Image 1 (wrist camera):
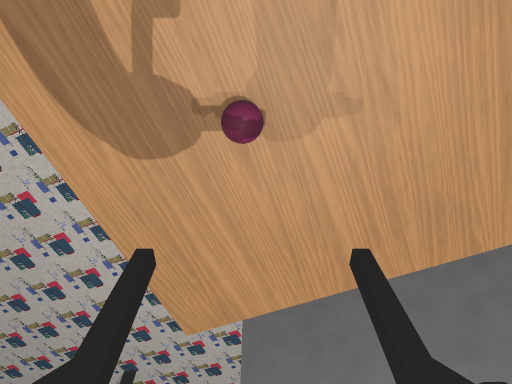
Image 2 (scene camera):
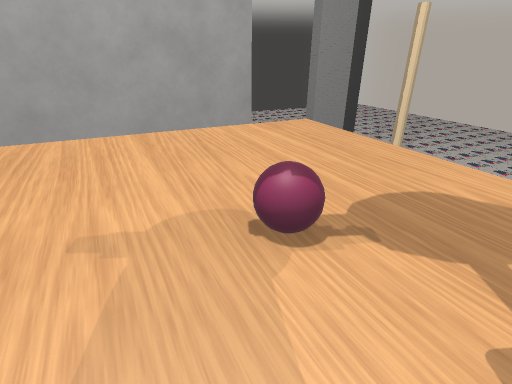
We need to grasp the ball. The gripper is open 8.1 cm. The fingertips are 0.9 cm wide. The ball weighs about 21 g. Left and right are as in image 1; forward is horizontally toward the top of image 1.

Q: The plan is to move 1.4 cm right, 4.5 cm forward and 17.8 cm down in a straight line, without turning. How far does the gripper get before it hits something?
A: All the way
